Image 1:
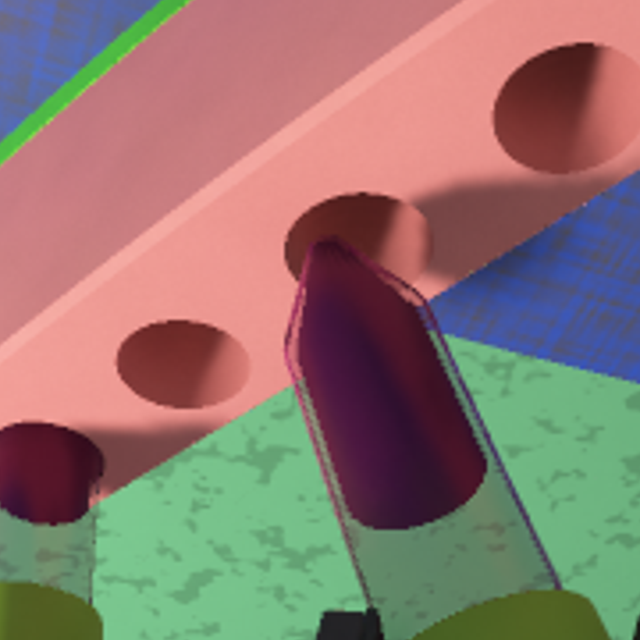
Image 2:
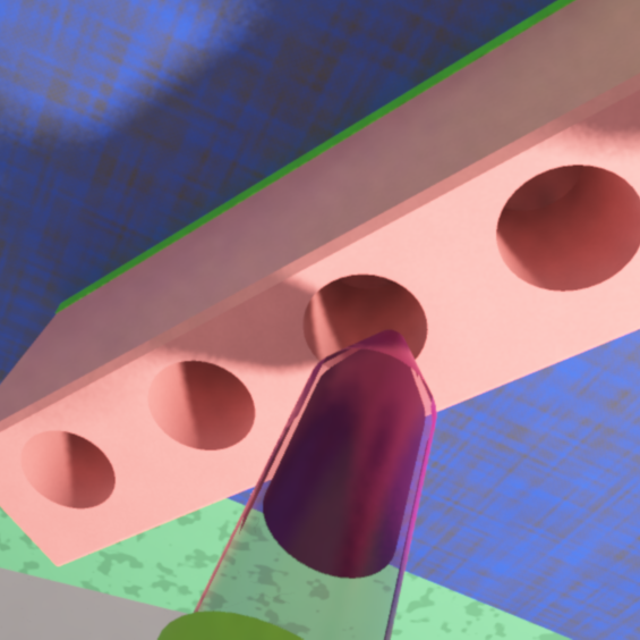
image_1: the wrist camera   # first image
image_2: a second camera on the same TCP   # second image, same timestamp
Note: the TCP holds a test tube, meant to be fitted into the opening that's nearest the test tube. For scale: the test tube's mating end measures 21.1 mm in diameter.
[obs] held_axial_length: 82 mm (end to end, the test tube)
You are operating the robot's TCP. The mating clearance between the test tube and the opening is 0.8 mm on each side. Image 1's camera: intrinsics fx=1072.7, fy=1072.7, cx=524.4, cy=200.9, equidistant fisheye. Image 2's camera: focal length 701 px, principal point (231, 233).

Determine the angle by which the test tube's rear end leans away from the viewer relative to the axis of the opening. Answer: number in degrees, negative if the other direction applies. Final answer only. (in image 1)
-1

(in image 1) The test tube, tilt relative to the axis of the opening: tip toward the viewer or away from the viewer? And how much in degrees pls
away, 1°

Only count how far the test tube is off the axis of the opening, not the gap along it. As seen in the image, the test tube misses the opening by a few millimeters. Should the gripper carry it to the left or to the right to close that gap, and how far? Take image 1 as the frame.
To the right, 5 mm

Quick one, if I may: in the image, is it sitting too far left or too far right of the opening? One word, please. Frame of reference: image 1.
left

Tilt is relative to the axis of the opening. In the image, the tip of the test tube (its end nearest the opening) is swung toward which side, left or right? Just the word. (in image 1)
left

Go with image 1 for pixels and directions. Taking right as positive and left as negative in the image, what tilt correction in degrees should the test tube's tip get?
11°

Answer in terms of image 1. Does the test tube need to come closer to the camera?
No.

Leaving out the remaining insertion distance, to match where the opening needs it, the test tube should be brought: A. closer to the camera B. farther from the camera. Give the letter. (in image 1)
B
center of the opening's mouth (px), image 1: (359, 250)
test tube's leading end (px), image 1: (325, 247)
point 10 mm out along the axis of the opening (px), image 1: (364, 298)
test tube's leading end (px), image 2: (391, 341)
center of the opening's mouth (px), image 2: (364, 328)
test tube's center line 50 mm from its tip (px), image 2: (317, 555)
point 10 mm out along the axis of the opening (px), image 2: (363, 359)
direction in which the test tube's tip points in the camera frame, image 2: [0.38, -0.40, 0.83]
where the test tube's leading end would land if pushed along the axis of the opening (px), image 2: (390, 339)
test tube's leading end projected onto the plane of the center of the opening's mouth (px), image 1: (325, 244)

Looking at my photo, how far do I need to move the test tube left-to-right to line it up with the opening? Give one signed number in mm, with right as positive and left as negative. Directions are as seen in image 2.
-5 mm

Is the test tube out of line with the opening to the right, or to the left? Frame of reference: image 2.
right
